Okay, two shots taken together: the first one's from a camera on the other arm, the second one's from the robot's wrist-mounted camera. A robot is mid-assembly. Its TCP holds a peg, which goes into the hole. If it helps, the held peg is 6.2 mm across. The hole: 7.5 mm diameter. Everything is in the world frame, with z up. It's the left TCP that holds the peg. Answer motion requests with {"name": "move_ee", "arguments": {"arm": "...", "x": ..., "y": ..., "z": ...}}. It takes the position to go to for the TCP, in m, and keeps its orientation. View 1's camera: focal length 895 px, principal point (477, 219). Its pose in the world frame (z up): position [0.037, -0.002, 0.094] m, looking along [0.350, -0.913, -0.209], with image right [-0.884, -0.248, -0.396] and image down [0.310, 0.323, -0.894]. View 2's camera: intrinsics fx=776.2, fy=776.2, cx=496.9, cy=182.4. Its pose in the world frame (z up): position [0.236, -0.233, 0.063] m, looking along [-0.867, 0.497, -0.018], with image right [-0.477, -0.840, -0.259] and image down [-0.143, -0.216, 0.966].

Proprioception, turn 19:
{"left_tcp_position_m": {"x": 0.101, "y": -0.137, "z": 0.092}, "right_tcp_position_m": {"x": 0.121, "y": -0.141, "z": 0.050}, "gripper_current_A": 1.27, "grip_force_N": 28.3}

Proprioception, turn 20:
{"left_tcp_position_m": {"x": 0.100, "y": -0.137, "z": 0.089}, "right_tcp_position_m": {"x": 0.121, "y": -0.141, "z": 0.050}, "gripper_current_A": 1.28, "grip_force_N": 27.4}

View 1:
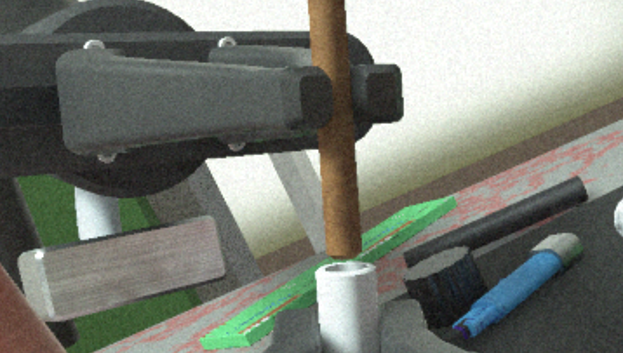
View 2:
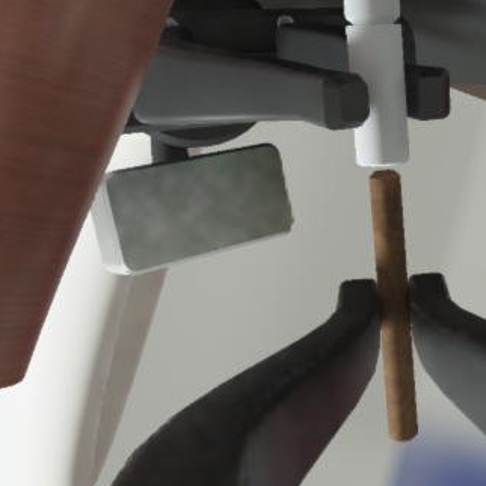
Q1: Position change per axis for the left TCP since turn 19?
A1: {"x": -0.001, "y": 0.000, "z": -0.003}
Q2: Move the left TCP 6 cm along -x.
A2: {"name": "move_ee", "arguments": {"arm": "left", "x": 0.040, "y": -0.137, "z": 0.089}}
